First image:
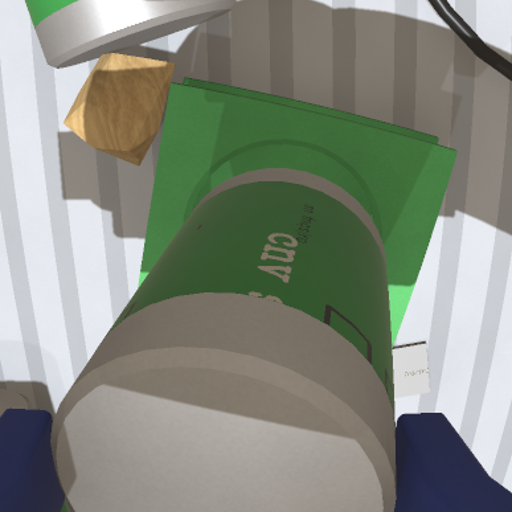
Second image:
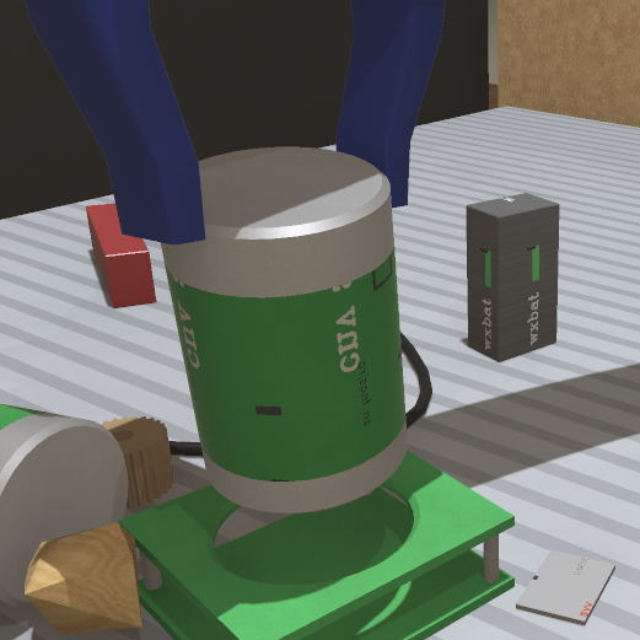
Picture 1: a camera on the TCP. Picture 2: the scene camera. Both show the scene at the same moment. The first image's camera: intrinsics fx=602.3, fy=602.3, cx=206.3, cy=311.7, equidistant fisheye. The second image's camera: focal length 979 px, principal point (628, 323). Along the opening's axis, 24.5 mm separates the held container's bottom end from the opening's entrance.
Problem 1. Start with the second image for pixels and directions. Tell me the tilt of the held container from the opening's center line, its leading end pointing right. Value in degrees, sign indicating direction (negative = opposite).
2

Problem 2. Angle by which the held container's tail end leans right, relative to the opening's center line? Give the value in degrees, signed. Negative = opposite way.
-2

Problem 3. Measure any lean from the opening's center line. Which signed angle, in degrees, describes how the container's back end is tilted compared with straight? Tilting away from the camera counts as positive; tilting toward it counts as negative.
-7°

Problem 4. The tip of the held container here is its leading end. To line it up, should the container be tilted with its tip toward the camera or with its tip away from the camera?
Tilt it 7° with its tip toward the camera.

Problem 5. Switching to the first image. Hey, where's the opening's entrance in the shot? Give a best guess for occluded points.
(282, 238)

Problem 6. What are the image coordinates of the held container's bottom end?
(281, 266)

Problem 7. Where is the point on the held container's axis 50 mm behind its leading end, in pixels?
(253, 366)

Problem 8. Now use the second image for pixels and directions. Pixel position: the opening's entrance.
(315, 520)

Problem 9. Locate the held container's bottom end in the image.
(309, 453)

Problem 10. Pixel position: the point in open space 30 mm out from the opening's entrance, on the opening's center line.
(308, 438)

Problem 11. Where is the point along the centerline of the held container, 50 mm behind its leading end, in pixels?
(291, 314)

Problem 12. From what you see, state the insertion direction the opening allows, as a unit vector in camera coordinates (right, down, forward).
[-0.05, 0.92, 0.39]

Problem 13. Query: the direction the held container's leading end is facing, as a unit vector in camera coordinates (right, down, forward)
[-0.06, 0.86, 0.50]

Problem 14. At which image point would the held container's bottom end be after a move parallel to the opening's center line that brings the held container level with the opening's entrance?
(315, 520)

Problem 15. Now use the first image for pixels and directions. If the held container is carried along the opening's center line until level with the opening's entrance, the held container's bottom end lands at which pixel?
(282, 238)

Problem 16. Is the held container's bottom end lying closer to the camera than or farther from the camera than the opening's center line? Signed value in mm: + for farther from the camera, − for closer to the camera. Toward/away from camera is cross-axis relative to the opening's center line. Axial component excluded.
-0.1
